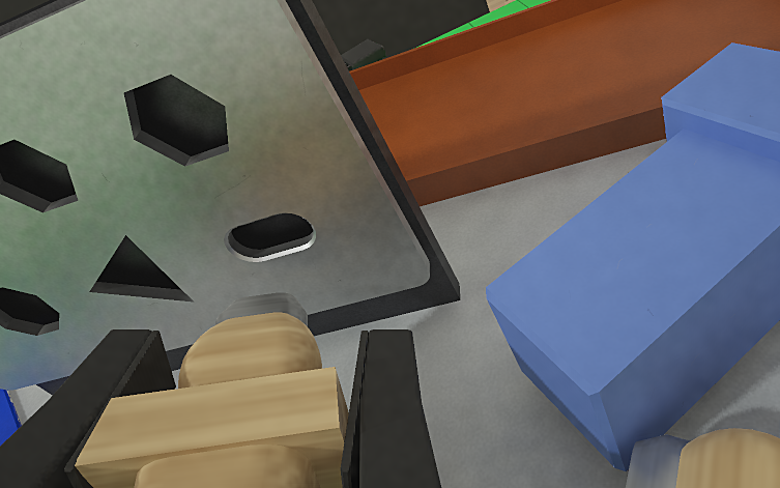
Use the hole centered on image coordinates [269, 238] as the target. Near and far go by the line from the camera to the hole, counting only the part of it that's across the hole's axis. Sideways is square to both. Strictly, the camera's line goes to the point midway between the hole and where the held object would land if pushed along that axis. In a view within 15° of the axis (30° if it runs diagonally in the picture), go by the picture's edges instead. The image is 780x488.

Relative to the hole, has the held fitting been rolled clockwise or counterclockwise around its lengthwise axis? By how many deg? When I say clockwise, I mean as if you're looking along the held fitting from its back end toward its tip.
17° clockwise
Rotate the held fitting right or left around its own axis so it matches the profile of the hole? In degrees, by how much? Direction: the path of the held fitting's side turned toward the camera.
17° left
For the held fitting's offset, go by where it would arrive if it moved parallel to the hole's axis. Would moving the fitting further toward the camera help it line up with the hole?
Yes
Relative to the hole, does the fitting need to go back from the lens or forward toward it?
Forward toward the lens, 12 mm.
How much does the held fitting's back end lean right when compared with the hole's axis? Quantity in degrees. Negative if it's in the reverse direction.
5
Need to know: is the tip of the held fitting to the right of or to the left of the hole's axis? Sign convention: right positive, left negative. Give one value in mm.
3
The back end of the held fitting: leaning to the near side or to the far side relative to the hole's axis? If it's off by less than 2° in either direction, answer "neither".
Near side
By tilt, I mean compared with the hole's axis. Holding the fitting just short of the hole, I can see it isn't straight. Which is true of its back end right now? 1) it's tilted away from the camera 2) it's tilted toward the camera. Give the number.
2
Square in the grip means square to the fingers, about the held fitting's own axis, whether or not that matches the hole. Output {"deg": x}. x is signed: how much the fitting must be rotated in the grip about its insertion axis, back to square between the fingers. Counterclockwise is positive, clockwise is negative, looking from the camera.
{"deg": -4}
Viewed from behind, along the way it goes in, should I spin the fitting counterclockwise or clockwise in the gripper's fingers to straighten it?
clockwise
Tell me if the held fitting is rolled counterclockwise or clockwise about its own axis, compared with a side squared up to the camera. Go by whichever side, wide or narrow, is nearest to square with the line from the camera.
Counterclockwise
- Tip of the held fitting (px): [264, 306]
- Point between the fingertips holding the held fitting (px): [266, 358]
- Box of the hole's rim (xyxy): [226, 215, 312, 259]
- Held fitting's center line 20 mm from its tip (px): [250, 384]
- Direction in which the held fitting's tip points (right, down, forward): [-0.11, -0.58, 0.81]
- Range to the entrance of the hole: 12.6 cm
